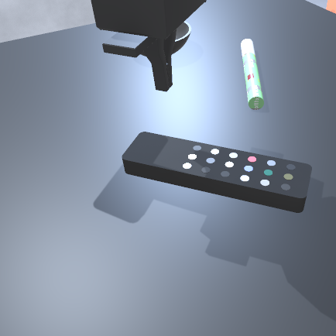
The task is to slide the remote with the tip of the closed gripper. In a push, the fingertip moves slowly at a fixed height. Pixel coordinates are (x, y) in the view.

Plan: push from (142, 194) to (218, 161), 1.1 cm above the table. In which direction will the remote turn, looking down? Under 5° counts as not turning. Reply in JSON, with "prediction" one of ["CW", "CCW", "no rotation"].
{"prediction": "CW"}
